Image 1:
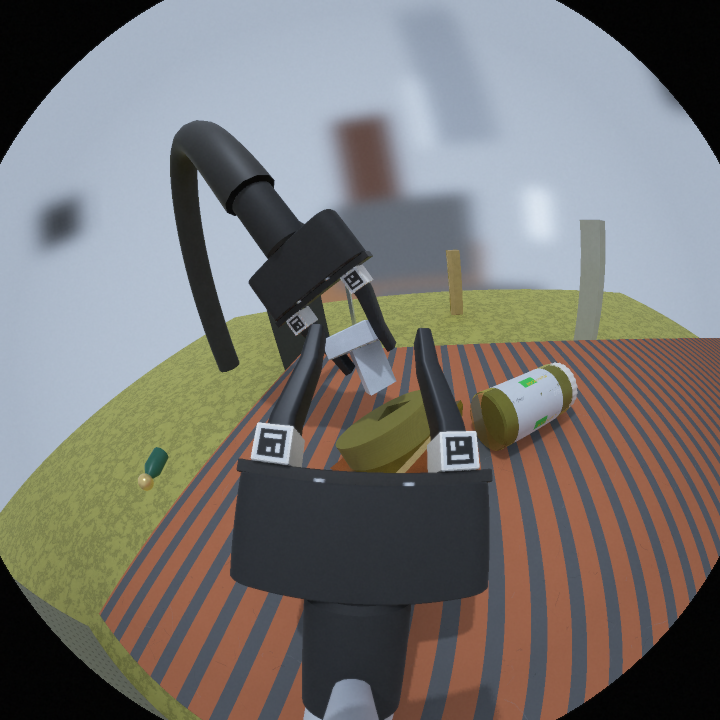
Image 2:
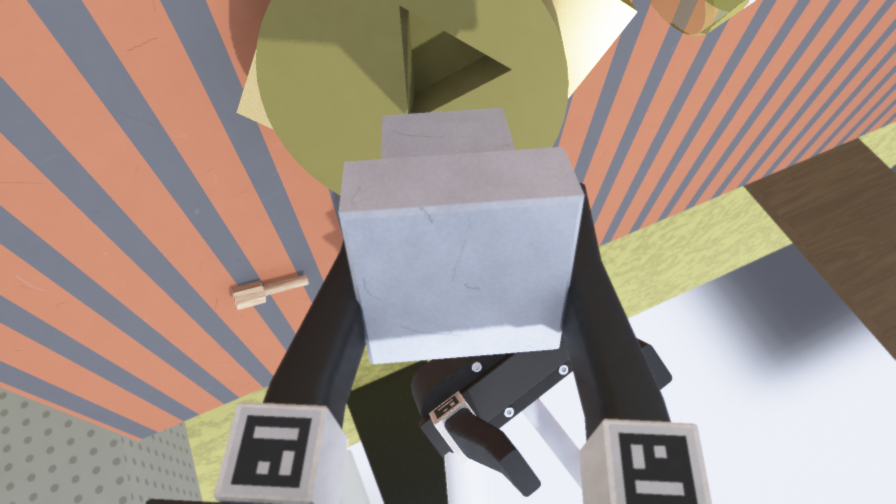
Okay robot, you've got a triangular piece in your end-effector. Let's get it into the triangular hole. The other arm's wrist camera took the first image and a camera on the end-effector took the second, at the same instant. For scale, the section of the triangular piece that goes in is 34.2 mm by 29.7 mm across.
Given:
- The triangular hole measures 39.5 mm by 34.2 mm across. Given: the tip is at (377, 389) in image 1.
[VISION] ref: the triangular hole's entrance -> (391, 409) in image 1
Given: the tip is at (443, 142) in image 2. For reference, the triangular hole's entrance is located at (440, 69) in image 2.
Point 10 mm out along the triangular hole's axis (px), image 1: (386, 401)
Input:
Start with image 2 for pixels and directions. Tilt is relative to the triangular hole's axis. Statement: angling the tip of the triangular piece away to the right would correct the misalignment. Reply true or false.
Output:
true
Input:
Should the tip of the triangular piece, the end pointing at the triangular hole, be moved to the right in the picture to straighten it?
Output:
Yes
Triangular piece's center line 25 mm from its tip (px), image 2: (450, 191)
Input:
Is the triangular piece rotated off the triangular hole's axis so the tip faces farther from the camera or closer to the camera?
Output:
Farther
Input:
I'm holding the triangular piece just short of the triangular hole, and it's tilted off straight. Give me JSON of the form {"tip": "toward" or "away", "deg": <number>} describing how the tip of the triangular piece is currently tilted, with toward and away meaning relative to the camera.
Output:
{"tip": "away", "deg": 4}
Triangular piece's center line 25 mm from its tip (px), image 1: (367, 365)
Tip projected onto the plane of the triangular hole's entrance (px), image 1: (391, 412)
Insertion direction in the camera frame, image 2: [0.05, -0.71, 0.71]
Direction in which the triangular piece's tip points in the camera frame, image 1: [0.39, 0.92, 0.02]
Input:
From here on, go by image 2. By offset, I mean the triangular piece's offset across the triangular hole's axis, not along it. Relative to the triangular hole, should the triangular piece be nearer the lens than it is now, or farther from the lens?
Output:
Nearer
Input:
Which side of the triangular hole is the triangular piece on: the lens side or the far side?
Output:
the far side
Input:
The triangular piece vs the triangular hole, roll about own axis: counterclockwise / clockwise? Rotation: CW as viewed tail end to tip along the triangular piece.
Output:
Counterclockwise
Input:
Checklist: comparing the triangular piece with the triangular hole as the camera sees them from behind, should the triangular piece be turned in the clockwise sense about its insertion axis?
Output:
Yes
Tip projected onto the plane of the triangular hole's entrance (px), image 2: (448, 97)
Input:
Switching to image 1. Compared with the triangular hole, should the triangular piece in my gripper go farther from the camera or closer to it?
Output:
It should go farther from the camera.
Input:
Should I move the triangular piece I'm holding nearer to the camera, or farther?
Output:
I should move it farther.
